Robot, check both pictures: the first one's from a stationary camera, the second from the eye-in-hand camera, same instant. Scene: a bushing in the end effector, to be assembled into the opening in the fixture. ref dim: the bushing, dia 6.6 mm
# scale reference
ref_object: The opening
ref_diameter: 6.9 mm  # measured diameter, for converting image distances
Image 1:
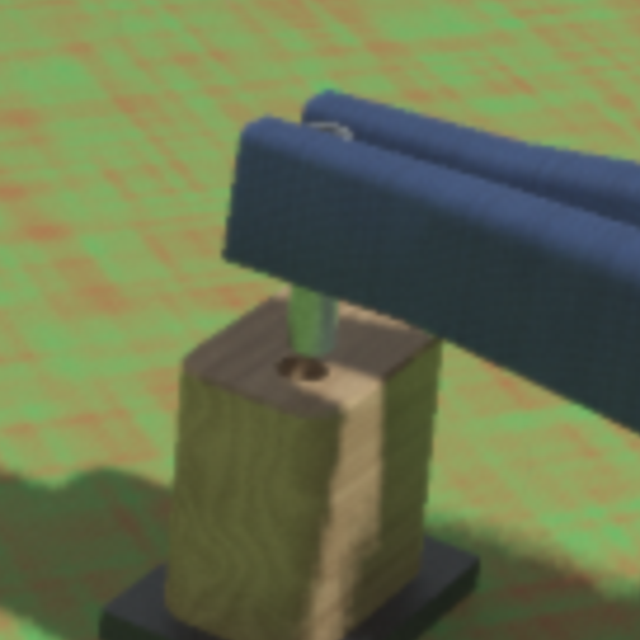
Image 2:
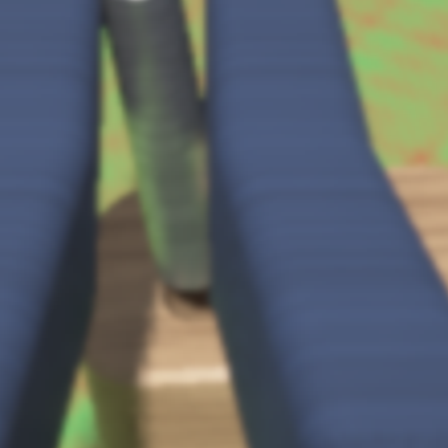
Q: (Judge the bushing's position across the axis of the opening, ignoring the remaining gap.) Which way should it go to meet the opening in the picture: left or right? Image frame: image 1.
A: Left
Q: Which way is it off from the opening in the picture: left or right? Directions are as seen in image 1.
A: Right
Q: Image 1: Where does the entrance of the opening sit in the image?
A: (302, 368)
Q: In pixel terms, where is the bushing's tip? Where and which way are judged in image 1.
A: (311, 342)
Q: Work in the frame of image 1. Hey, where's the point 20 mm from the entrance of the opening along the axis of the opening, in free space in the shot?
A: (314, 233)
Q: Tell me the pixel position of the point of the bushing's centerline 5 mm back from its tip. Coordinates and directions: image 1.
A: (313, 309)
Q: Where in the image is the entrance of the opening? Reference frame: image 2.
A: (202, 291)
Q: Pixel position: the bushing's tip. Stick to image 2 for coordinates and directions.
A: (193, 262)
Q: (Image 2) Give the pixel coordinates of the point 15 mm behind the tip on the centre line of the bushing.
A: (166, 124)
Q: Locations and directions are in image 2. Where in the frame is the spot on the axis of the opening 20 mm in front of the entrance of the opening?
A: (169, 109)
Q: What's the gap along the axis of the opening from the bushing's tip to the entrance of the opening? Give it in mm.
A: 4.3 mm
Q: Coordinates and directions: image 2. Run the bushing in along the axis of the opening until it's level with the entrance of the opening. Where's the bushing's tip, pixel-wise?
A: (200, 299)
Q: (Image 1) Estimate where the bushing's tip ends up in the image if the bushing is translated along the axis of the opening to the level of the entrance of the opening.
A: (308, 371)
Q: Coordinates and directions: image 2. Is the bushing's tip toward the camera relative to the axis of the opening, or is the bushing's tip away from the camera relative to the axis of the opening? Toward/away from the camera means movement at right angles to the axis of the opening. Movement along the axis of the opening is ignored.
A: toward
